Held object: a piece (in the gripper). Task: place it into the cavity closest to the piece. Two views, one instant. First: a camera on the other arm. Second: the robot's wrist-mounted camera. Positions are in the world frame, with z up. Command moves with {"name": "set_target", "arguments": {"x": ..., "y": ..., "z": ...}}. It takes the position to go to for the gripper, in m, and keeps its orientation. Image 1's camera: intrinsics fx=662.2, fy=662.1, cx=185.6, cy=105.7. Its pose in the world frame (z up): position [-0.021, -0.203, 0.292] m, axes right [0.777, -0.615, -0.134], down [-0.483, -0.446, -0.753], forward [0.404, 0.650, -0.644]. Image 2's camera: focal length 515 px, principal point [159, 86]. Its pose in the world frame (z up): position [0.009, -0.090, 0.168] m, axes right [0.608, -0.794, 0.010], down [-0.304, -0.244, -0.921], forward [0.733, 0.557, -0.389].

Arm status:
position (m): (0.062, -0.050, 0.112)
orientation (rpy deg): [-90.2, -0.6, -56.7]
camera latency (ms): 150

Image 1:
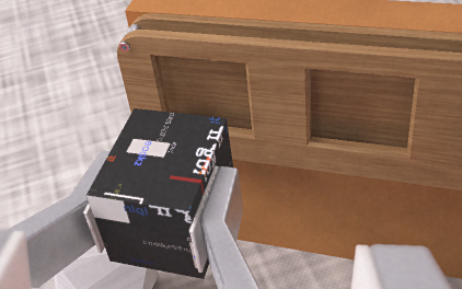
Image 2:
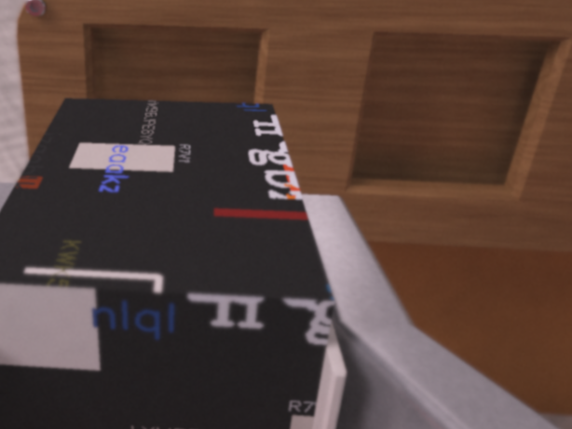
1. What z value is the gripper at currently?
0.112 m
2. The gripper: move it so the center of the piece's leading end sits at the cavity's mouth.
{"name": "set_target", "arguments": {"x": 0.083, "y": -0.036, "z": 0.117}}
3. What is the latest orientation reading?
[-90.2, -0.6, -56.7]
